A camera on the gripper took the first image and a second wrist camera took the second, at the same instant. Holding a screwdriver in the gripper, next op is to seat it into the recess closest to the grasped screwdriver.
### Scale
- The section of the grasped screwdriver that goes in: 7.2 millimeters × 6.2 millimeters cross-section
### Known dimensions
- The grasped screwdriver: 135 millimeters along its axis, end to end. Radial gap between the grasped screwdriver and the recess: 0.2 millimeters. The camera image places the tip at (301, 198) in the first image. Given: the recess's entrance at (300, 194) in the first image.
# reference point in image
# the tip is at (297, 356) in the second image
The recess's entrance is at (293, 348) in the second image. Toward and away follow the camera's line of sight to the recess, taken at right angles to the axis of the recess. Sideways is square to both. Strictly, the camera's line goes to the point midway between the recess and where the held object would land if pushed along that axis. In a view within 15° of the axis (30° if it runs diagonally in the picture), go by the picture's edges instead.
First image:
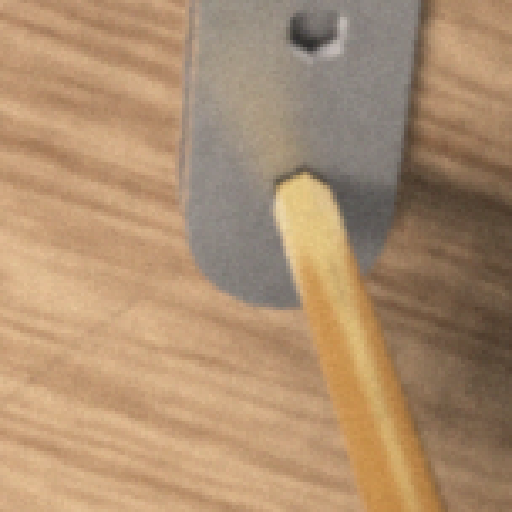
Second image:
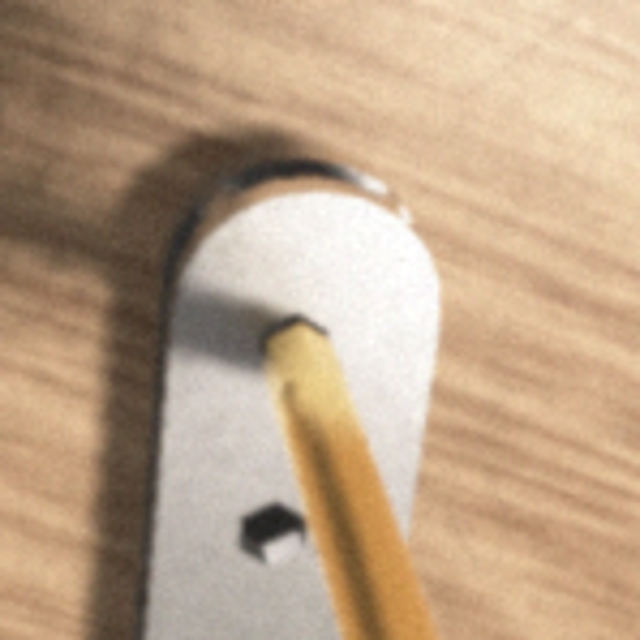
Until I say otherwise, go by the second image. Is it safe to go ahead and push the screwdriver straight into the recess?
Yes. It's lined up and straight, so slide it straight in.
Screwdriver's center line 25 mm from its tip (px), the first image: (337, 303)
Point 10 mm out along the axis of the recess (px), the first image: (314, 233)
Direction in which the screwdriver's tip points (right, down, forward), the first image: [0.03, -0.57, 0.82]
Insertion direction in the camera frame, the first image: [0.03, -0.57, 0.82]
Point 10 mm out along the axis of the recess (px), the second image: (310, 398)
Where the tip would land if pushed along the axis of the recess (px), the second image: (294, 349)
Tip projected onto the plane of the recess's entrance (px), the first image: (299, 193)

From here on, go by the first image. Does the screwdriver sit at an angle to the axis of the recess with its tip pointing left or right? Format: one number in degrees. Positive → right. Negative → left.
0
